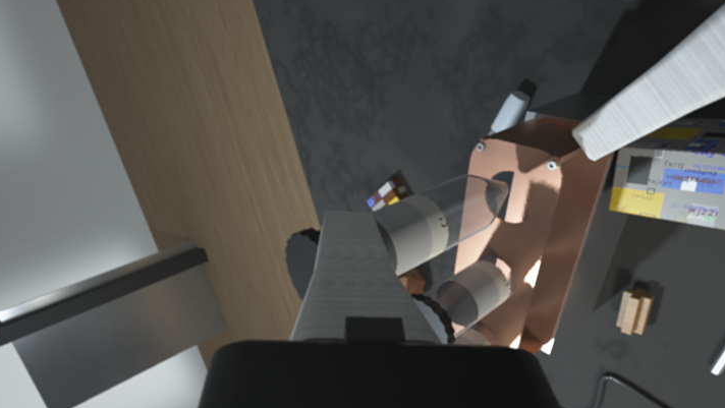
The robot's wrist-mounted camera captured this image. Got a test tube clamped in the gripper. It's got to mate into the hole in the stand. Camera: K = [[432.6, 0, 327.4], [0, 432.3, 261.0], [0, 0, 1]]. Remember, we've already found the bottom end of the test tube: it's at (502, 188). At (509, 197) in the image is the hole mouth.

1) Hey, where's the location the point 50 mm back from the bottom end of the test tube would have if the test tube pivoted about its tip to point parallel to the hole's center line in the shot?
(436, 222)

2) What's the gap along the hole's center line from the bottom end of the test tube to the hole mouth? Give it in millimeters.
11.7 mm

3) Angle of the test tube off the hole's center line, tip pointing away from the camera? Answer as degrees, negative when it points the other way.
-1

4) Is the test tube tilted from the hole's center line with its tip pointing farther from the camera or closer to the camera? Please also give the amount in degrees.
Closer, 1 deg

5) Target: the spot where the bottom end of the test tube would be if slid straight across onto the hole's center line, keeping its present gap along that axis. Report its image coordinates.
(496, 204)

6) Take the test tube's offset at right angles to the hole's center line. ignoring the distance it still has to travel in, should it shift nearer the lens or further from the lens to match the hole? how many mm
further from the lens, 7.6 mm

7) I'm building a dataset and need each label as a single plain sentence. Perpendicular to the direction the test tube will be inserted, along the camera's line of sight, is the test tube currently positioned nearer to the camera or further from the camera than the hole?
It is positioned nearer to the camera.

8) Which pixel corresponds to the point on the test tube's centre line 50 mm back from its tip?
(433, 220)

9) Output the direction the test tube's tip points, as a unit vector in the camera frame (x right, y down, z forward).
[0.79, -0.36, 0.49]

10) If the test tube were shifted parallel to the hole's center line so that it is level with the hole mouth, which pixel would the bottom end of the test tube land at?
(515, 181)

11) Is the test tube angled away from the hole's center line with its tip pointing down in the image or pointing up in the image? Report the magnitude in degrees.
Down, 1 deg
